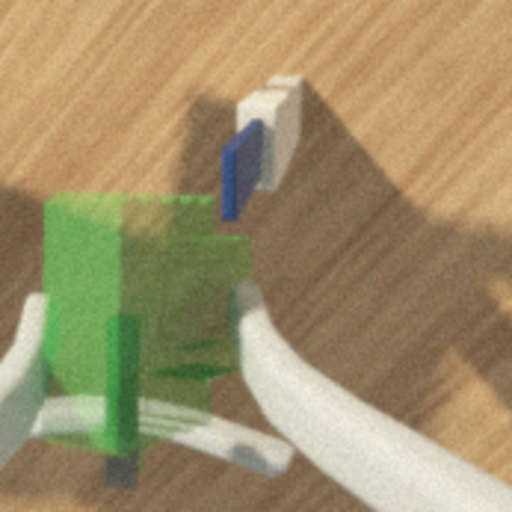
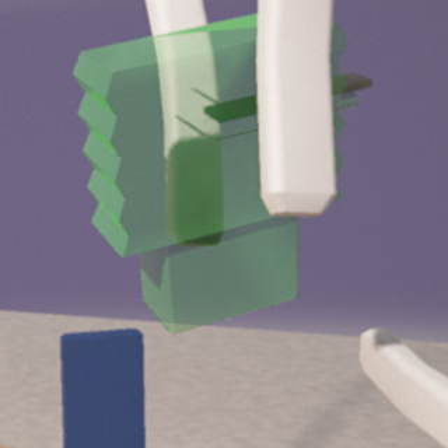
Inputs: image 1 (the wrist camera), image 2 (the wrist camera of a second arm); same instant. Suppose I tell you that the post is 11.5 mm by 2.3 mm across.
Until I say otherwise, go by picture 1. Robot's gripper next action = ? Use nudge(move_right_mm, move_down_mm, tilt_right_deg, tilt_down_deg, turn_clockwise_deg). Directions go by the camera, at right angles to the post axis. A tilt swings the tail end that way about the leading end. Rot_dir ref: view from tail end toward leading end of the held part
nudge(0.6, -17.3, 19, 10, 3)

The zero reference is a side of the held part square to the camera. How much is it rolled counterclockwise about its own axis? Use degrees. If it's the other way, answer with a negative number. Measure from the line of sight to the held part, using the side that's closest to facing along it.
-12

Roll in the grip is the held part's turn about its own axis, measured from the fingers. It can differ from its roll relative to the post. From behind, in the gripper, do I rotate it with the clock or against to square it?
against

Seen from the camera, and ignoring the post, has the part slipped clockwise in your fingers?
Yes

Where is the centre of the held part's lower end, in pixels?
(219, 301)

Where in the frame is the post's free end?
(228, 185)

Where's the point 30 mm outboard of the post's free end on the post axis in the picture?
(198, 226)

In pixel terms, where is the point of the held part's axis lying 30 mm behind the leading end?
(113, 318)

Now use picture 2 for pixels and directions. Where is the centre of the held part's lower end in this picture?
(219, 299)

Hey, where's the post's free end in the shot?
(101, 331)

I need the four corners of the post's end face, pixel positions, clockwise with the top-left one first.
(64, 333), (136, 327), (138, 329), (66, 335)

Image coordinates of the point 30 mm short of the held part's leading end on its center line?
(210, 97)

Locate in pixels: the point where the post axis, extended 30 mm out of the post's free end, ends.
(96, 113)

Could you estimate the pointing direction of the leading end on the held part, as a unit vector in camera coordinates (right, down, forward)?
[0.13, 0.87, 0.48]

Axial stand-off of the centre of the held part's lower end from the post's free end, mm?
3.4 mm

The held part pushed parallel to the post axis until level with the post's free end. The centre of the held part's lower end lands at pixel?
(219, 323)

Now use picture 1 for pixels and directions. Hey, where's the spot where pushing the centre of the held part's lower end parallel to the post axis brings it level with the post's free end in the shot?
(222, 294)

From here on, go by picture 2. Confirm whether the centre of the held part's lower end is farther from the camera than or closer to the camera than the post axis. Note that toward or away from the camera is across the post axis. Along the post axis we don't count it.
farther

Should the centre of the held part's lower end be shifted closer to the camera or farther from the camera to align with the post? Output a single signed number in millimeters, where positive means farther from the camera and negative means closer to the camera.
-5.0
